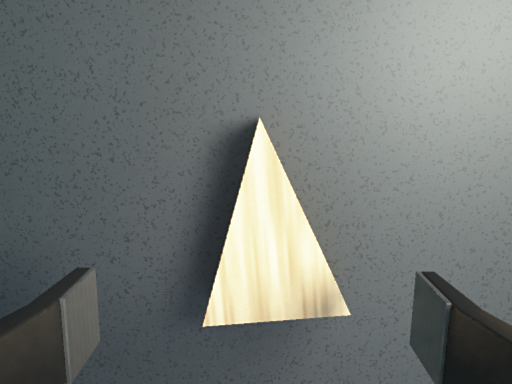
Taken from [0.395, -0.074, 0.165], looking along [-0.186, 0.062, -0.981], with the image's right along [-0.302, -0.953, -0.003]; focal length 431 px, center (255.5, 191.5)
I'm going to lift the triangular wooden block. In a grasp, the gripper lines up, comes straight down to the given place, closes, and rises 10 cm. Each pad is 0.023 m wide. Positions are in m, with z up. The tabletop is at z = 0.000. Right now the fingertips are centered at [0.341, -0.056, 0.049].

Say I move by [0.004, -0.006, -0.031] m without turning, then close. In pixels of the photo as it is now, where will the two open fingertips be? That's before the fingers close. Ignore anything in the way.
[140, 252] and [395, 254]

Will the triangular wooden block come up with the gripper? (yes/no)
yes
